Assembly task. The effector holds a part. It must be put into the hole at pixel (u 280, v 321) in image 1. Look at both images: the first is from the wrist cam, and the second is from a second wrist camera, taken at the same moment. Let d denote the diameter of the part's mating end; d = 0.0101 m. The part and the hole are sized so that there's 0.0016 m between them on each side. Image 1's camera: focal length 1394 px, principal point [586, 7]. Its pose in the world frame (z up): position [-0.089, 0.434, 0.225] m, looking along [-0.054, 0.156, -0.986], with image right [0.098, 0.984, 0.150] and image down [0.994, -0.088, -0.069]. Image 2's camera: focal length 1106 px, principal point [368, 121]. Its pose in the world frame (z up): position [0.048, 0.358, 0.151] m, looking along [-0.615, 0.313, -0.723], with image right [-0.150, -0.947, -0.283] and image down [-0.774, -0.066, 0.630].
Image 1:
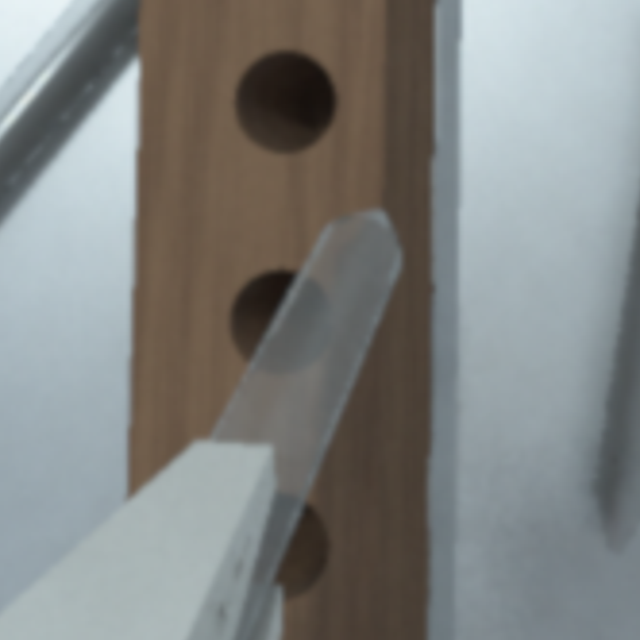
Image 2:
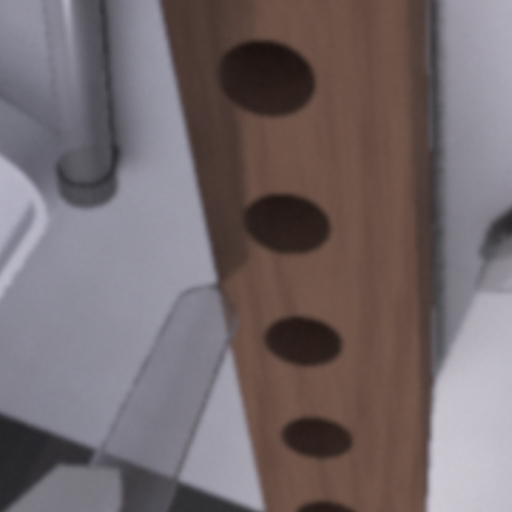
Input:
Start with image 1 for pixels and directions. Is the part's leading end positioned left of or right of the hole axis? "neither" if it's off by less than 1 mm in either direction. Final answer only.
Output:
right

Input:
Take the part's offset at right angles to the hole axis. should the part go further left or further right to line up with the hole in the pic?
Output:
further left

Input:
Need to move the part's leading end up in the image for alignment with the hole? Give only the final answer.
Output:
no

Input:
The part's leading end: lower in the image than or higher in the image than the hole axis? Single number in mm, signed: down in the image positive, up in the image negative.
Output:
-13

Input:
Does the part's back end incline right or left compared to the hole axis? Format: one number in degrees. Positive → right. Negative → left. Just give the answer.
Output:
-2

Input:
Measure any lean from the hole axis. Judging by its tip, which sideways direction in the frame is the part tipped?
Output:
Right

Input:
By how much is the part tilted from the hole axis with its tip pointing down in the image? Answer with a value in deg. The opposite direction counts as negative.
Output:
-22

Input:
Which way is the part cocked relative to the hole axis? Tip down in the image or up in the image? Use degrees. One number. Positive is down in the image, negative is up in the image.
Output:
-22
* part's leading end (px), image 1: [376, 218]
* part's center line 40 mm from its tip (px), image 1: [287, 406]
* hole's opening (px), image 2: [287, 224]
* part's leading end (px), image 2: [216, 289]
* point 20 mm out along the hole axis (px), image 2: [265, 331]
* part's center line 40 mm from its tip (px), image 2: [150, 438]
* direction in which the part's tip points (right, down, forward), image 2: [0.07, -0.31, 0.95]
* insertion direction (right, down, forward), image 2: [0.09, -0.65, 0.76]
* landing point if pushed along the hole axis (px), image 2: [218, 280]
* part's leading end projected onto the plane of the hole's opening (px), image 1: [379, 217]

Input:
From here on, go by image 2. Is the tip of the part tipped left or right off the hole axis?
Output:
right

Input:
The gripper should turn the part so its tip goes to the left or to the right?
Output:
So the tip goes to the left.
